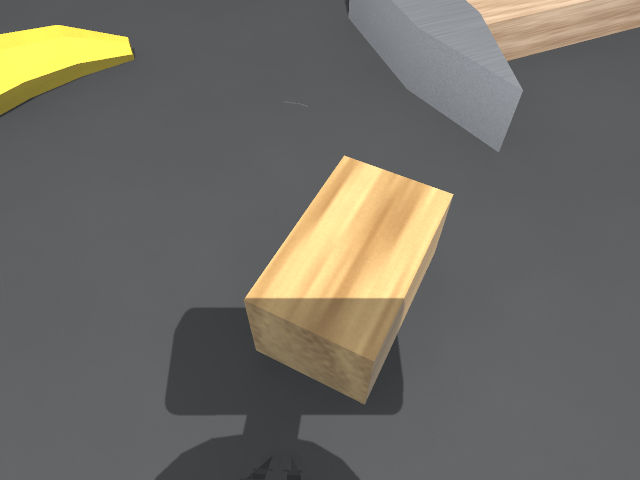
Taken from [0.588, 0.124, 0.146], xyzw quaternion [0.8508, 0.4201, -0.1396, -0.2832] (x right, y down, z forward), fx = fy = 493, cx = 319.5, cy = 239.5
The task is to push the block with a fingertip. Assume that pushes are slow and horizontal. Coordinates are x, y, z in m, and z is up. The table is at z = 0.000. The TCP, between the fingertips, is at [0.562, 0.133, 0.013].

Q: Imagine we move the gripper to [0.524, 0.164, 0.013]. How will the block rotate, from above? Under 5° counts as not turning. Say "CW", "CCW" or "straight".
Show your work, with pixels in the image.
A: The push goes from [283, 474] to [297, 301].
In the image, it goes mostly up.
The center of mass is at [353, 272]. Projected to the push's height, it's at [353, 277].
The push's line passes left of the center of mass.
Pushing up, left of the center of mass, turns it clockwise.
Answer: CW
